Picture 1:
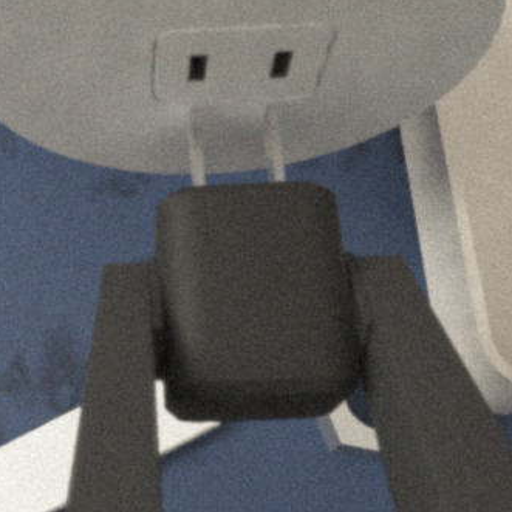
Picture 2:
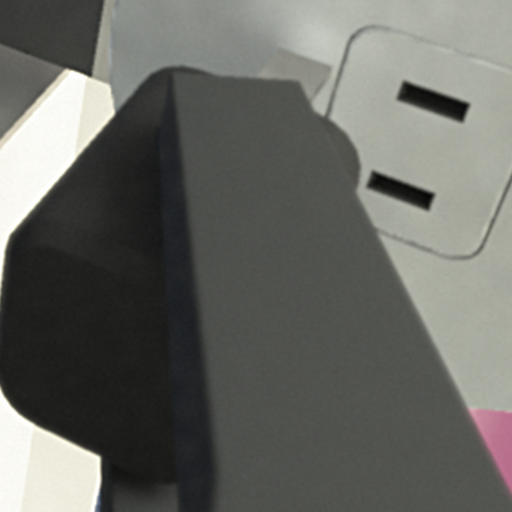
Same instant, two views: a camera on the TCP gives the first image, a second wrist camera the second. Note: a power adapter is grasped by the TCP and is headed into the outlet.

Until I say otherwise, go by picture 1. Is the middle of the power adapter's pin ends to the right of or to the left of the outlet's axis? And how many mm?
1.8 mm left
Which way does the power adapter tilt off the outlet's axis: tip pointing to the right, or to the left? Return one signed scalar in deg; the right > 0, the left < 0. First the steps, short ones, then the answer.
Tip at (231, 114)
50 mm back along its center line: (258, 408)
If it were straight, that would be at (251, 408)
The difference has a component of 6.6 px to the right
At about 6.74 px/mm, that's 6.6 / 6.74 = 1.0 mm
Its rear end leans asin(1.0 / 50) = 1° that way, so its tip points to the left
So: -1
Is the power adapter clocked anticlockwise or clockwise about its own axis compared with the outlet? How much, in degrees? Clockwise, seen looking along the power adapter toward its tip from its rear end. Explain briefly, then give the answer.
Across its tip, its midline runs from (188, 117) to (273, 112)
Matched to the outlet, that would run from (188, 117) to (273, 112)
So it's rolled about 0°
So: 0 degrees
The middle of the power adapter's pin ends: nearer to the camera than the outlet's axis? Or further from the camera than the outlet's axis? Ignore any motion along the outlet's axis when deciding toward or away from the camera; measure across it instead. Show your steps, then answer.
Picture 1: tip at (231, 114), outlet at (239, 66)
Picture 2: tip at (293, 105), outlet at (416, 147)
Let g be the gap along the axis, d the offset away from picture 1's camera, and s the offset to the right in picture 1
s ≈ -1.8 mm
In picture 1 it looks 7.7 mm out along the axis: 0.85 g + 0.52 d = 7.7
In picture 2 it looks -14.3 mm across the axis (right is positive): -0.96 d + 0.27 s = -14.3
Solving: g = 0.3 mm, d = 14.4 mm
So: further
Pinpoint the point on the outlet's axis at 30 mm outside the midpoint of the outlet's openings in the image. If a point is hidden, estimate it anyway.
(252, 248)
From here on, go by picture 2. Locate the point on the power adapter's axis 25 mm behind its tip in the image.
(208, 223)
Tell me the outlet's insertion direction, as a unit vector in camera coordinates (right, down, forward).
[0.52, -0.55, 0.65]
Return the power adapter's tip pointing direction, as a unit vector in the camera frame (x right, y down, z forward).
[0.53, -0.56, 0.64]
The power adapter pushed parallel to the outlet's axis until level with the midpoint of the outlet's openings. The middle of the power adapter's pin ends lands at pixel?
(294, 104)
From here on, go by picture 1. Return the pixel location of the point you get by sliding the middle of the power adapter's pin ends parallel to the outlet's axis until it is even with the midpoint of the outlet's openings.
(231, 112)
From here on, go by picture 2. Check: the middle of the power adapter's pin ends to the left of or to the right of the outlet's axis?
left
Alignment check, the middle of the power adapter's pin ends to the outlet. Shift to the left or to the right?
right
